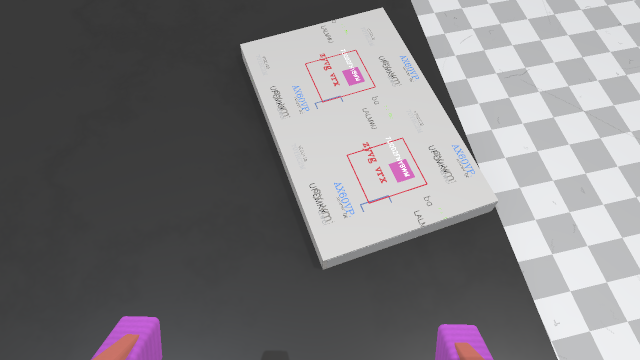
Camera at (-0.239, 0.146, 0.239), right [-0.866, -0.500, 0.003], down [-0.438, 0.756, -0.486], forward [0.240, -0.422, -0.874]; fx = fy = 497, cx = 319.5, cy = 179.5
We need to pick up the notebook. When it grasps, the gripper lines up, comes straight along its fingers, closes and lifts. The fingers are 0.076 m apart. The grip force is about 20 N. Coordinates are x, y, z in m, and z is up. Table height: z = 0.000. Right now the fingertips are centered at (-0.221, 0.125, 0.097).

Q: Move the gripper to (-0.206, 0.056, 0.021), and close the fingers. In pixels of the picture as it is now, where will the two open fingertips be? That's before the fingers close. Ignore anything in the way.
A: (273, 227) and (432, 231)

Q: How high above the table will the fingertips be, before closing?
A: 0.021 m

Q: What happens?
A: The fingers miss it, and close on air.

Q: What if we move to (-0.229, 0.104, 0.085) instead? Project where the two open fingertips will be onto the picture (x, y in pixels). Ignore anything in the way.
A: (236, 301) and (480, 307)
